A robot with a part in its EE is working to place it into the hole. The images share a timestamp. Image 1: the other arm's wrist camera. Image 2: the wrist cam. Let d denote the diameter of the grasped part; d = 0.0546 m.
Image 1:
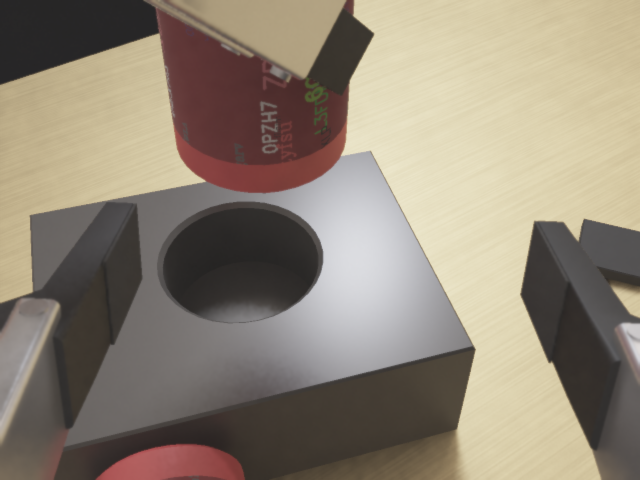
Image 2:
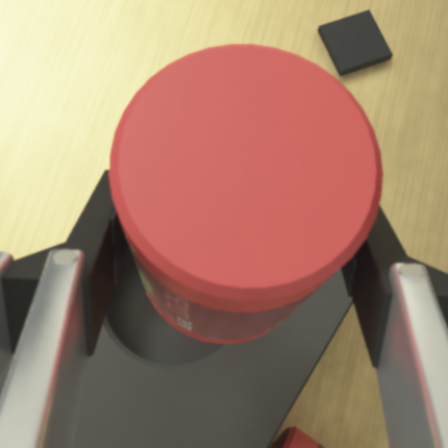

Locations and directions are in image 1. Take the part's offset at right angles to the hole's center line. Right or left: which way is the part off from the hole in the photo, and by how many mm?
Right, 11.5 mm

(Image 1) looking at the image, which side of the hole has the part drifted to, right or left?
right

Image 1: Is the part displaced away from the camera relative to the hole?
No

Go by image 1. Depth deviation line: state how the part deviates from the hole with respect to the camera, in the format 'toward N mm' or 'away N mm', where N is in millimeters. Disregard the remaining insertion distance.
toward 16.3 mm
